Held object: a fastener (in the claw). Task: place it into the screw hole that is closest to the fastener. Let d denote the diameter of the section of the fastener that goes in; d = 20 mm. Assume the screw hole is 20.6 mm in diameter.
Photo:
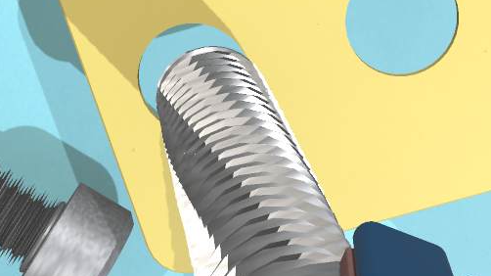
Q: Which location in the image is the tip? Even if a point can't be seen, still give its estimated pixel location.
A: (210, 96)

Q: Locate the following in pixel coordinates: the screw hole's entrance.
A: (194, 79)

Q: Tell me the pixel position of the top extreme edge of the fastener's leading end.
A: (210, 48)

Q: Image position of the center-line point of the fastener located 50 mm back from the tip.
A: (262, 236)

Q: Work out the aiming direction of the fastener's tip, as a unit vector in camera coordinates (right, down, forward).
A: [-0.23, -0.43, 0.88]

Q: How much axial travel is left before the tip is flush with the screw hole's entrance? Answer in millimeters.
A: Unclear from nearly end-on: about 0 to 11 mm. A look from the side would settle it.

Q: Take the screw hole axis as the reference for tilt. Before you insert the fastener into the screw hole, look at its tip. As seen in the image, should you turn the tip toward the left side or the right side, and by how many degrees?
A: The right side, 10.6 degrees

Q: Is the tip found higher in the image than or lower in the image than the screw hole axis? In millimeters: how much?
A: lower, 1.9 mm

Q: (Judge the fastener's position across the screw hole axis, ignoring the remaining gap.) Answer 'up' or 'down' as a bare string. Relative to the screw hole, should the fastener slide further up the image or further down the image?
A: up

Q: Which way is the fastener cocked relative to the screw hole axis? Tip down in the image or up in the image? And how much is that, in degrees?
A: up, 8.1°

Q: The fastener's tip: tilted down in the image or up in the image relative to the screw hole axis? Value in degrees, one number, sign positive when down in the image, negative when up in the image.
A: -8.1
